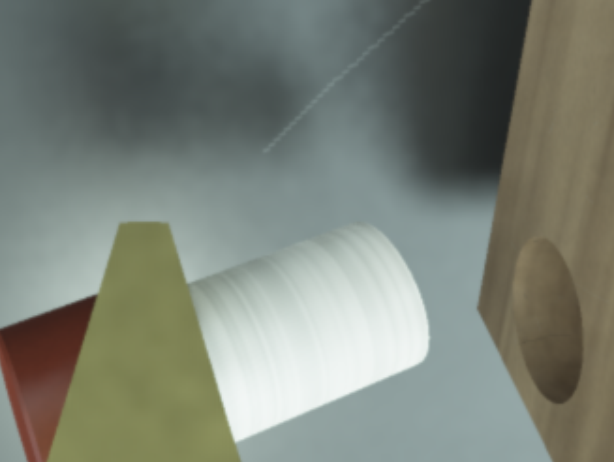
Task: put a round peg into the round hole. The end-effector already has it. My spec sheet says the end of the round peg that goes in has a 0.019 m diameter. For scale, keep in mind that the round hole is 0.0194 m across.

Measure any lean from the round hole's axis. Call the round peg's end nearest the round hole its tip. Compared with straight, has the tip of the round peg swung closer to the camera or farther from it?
farther
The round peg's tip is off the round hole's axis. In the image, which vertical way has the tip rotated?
Up
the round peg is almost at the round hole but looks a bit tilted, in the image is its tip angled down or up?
its tip is angled up.
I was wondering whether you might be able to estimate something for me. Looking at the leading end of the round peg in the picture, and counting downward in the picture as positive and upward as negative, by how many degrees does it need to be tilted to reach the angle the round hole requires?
+19°
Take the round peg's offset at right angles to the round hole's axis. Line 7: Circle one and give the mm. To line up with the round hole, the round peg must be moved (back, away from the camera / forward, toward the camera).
Forward, toward the camera, 8 mm
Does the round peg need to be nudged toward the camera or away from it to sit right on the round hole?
Toward it
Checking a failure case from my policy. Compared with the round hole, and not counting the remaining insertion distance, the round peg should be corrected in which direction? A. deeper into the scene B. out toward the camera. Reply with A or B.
B
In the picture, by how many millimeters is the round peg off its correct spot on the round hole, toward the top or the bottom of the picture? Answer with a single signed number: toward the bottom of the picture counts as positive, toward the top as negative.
-3 mm
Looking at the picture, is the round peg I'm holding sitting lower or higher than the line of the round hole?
higher
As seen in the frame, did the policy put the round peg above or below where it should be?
Above
